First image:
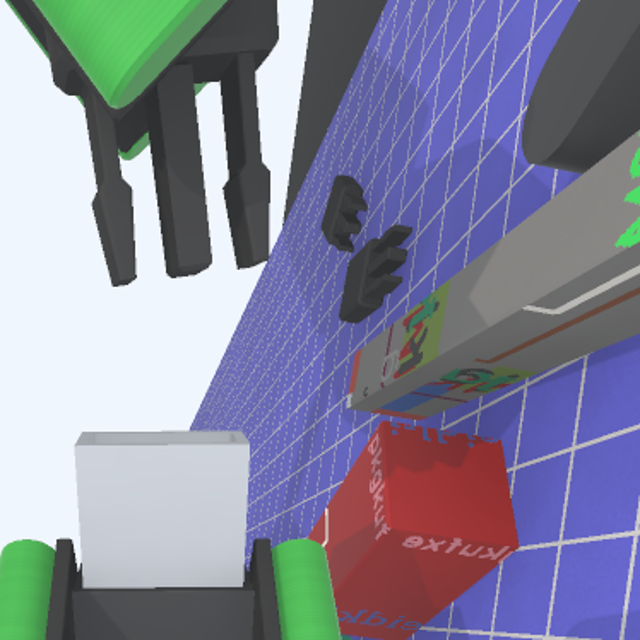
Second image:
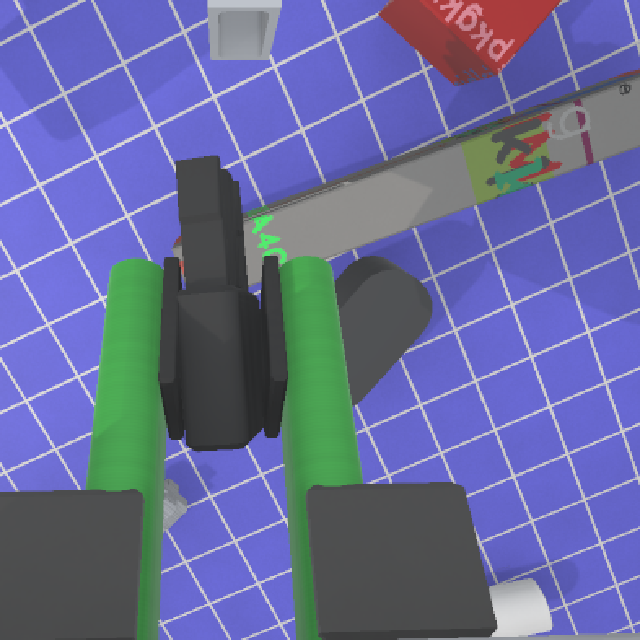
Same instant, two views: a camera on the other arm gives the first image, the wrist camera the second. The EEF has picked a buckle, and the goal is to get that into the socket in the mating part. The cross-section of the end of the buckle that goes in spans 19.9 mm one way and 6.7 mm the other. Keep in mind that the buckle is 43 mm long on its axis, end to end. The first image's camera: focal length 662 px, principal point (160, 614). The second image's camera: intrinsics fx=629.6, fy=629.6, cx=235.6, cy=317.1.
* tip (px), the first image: (189, 273)
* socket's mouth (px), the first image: (161, 437)
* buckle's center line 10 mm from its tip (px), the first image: (177, 175)
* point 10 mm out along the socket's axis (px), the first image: (161, 361)
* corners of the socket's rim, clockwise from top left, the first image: (91, 433), (232, 432), (237, 442), (86, 443)
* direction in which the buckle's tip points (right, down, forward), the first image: [0.14, 0.92, 0.37]
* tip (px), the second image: (209, 172)
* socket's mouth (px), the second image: (241, 37)
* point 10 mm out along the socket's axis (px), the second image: (242, 103)
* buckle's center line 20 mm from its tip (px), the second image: (219, 294)
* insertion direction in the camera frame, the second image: [-0.01, -1.00, -0.10]
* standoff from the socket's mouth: 20.2 mm
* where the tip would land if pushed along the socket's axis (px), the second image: (207, 44)
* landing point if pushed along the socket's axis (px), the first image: (187, 445)
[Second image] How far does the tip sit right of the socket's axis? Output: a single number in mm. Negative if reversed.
-5.4
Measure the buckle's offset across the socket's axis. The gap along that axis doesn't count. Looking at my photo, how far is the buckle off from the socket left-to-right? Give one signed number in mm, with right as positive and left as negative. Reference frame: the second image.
-5.4 mm
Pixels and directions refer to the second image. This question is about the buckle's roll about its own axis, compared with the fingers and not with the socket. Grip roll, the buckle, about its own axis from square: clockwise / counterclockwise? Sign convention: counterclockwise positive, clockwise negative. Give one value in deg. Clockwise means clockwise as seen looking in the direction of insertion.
12
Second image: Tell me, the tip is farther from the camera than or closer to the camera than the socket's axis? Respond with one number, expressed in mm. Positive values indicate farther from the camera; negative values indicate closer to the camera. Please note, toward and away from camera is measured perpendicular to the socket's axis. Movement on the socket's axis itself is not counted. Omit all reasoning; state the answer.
3.3
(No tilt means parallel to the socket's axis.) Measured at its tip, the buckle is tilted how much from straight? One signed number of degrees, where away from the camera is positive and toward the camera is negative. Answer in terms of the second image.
+8°
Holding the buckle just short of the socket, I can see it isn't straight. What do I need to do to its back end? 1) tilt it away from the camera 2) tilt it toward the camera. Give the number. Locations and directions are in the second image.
1
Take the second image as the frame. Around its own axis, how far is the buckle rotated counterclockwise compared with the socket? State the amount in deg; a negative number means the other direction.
12
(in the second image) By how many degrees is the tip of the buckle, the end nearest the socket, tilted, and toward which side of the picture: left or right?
4° to the left
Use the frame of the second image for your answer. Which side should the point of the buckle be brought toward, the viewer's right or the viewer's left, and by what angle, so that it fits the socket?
The viewer's right, 4°
